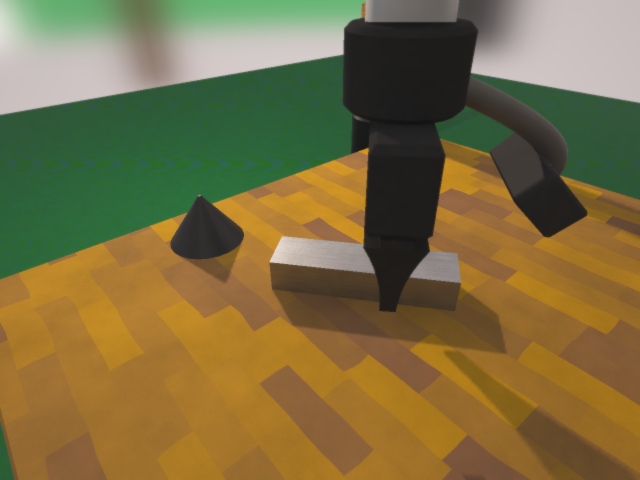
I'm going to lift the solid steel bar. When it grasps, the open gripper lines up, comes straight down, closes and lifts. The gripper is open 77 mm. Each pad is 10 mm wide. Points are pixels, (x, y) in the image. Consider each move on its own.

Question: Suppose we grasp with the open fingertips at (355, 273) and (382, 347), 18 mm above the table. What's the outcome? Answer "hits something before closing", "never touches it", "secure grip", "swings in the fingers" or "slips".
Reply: hits something before closing

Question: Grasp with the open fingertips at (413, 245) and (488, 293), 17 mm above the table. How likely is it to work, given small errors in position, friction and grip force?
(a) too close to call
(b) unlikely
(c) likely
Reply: b

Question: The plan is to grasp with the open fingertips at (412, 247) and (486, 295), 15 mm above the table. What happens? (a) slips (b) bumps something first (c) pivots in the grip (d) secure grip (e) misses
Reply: a

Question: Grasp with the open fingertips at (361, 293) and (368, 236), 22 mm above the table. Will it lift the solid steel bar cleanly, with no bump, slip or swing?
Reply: Yes.

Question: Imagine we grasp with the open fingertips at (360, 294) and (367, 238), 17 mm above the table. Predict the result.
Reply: It's held firmly, and lifts cleanly.

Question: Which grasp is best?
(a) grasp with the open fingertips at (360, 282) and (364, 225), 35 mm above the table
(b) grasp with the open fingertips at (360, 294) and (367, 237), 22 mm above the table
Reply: (b)
